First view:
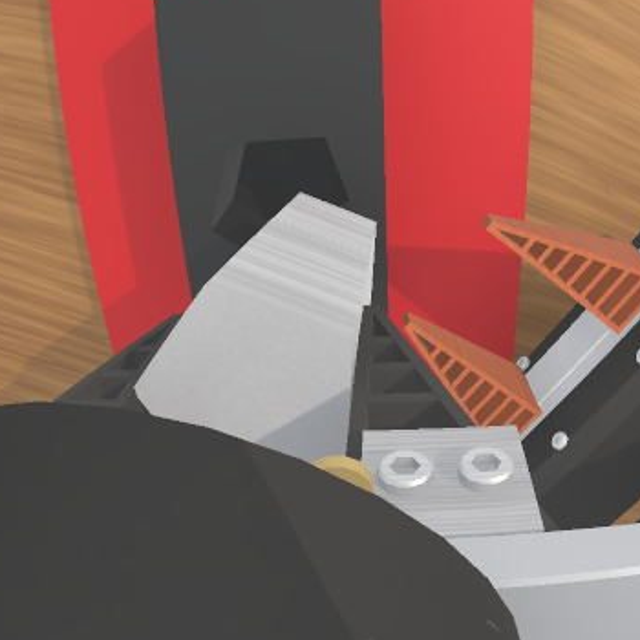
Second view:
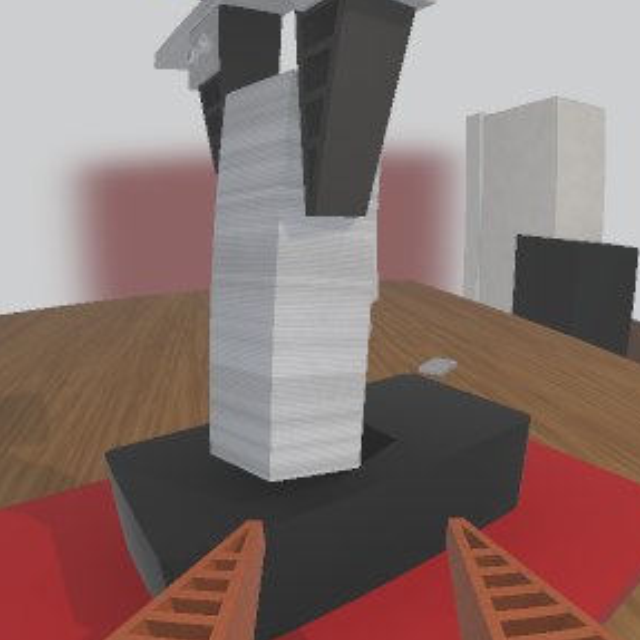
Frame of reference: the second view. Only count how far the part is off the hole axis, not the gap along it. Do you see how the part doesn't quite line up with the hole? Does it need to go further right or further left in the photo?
It needs to go further right.

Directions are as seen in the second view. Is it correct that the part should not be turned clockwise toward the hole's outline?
Yes

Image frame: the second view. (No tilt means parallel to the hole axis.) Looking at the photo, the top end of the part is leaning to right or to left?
right

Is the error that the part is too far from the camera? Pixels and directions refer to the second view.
No

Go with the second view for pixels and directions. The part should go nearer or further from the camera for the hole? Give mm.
Further, 14 mm.

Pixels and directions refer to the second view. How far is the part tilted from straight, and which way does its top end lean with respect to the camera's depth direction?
6 degrees, top end away from the camera

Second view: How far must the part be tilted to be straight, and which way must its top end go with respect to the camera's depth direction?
6 degrees, top end toward the camera

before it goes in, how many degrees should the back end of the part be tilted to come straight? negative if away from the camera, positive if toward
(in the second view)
+6°
